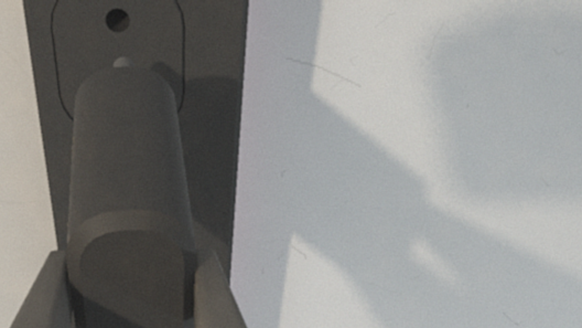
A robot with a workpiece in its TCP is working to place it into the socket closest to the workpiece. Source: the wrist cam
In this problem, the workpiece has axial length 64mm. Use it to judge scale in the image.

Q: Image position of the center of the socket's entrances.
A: [119, 62]
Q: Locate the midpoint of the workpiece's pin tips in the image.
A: [125, 106]
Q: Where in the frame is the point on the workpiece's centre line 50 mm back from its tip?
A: [132, 255]
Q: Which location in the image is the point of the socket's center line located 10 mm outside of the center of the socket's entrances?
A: [118, 83]
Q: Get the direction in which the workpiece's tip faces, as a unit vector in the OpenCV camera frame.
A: [-0.07, -0.69, 0.73]
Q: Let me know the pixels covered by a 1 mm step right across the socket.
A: 4.5
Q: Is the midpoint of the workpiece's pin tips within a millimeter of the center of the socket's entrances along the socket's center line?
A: no
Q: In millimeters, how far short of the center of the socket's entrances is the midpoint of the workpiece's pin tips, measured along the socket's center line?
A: 12.3 mm
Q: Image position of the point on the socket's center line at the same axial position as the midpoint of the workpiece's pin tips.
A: [117, 88]
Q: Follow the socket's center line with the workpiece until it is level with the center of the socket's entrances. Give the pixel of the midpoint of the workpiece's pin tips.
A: [127, 79]
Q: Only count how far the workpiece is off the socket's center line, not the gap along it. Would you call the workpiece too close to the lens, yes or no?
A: No
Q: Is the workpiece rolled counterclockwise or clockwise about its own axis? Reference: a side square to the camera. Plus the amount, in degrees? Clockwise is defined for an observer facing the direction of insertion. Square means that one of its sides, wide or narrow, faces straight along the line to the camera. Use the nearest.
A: 0 degrees
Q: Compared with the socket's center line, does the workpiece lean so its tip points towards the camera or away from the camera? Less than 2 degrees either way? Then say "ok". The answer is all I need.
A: ok
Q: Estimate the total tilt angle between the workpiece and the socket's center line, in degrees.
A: 3 degrees
